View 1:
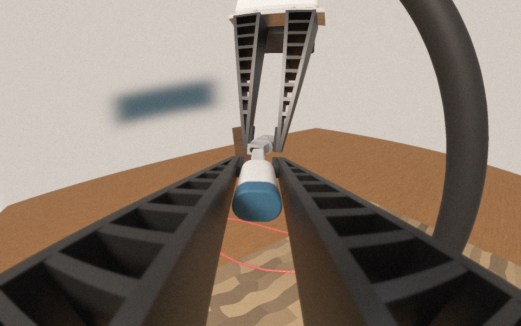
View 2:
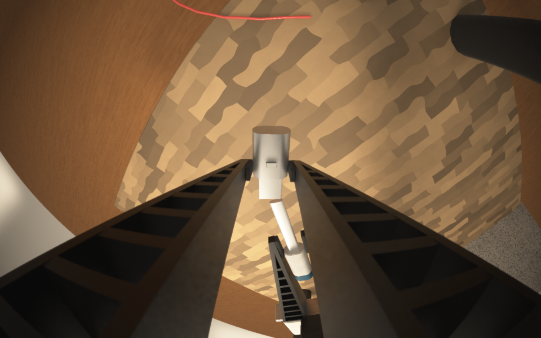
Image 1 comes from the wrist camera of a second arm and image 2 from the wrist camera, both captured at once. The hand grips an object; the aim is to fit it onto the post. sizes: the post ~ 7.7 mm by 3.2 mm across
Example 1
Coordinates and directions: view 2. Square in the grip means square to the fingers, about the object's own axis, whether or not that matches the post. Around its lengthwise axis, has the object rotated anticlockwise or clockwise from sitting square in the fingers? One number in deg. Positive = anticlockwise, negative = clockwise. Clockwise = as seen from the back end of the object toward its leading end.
2.7

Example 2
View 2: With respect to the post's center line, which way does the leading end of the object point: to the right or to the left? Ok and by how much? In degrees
17.5° left

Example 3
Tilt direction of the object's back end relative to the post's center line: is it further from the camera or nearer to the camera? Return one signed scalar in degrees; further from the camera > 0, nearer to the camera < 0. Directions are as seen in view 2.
-5.8

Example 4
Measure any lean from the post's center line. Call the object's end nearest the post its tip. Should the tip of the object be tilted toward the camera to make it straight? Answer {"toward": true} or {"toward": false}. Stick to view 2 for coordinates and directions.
{"toward": true}

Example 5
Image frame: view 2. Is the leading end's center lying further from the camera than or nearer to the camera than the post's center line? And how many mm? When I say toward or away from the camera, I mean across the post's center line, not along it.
1.0 mm further

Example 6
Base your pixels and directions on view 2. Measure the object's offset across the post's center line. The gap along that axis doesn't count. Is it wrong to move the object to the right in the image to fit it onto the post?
No

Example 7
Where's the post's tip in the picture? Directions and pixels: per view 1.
(258, 151)

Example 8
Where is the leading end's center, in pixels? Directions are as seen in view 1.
(255, 150)

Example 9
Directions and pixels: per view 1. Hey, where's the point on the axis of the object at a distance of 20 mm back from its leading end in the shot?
(263, 145)

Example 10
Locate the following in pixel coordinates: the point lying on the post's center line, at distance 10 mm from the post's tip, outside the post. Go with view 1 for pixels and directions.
(258, 148)

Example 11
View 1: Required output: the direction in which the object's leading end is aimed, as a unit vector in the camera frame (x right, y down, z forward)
[-0.30, 0.27, -0.91]

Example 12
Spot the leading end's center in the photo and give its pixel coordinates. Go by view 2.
(269, 194)

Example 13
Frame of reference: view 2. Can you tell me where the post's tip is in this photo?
(276, 200)

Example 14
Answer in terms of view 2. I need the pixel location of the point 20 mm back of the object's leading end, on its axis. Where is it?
(270, 163)

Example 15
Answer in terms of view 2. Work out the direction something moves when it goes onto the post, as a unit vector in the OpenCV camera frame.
[0.29, 0.82, 0.49]

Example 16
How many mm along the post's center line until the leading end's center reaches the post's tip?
4.7 mm

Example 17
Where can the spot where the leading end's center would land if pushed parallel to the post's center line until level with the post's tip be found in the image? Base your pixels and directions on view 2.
(272, 201)

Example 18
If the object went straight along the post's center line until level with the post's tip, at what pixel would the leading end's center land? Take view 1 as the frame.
(254, 151)

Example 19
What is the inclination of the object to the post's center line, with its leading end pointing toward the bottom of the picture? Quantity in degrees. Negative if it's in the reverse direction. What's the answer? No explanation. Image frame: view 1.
1.0
